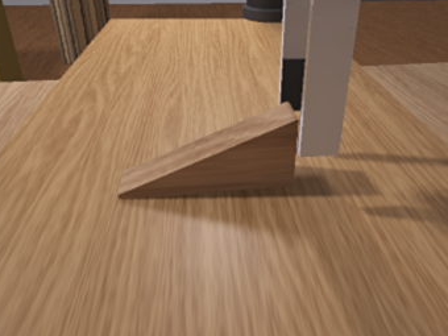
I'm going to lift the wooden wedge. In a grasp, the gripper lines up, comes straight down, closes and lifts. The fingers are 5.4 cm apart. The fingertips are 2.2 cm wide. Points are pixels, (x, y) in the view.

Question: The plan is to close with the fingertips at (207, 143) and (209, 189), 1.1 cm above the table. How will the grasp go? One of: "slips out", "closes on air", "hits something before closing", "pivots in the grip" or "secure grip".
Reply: secure grip
